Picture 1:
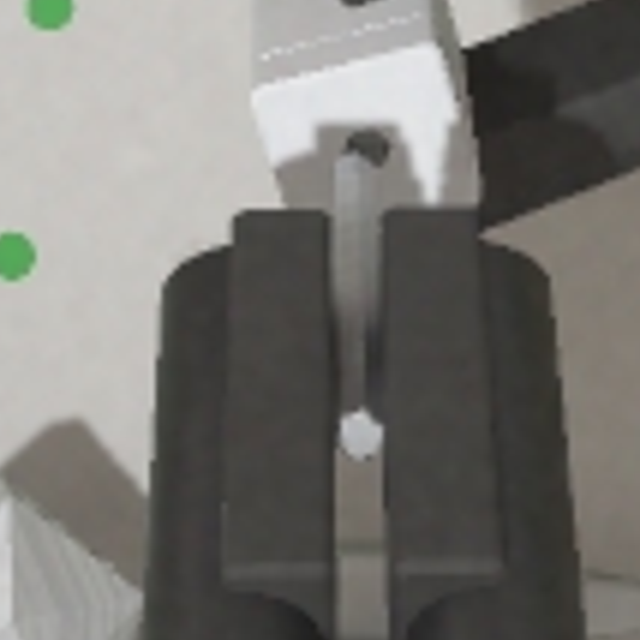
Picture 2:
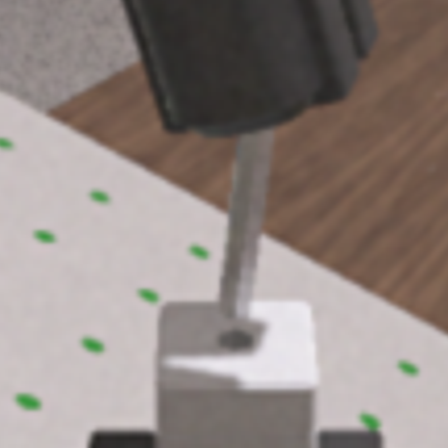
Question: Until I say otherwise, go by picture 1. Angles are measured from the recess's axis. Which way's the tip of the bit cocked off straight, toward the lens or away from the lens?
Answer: Away

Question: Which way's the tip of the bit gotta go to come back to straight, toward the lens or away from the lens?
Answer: Toward

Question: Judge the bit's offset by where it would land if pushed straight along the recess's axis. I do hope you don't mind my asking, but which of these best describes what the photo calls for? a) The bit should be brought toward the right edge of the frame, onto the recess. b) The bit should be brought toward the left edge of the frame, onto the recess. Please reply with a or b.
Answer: a

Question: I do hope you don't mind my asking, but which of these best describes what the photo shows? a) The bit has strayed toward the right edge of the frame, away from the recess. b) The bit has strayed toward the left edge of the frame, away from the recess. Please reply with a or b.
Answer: b

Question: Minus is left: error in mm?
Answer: -1.1 mm
